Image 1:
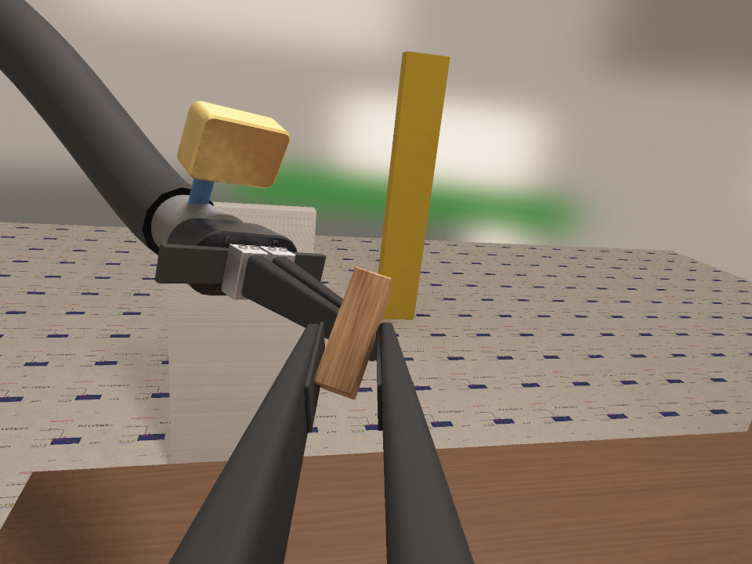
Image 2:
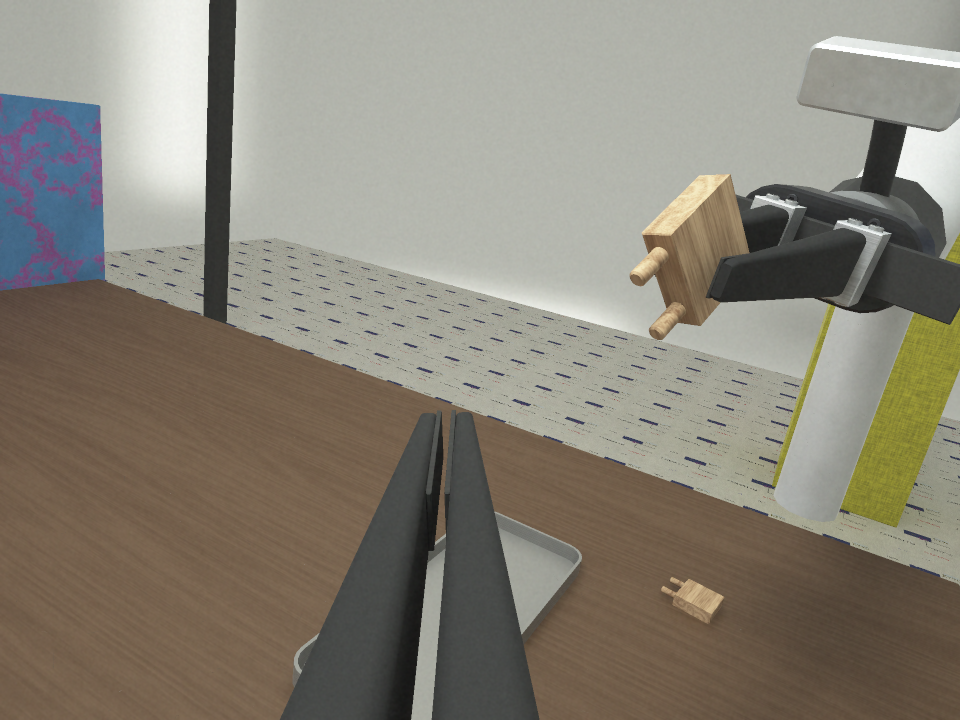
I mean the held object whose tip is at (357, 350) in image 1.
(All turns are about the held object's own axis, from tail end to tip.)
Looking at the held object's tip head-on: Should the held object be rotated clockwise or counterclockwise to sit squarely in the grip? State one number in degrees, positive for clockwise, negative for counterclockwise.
+20
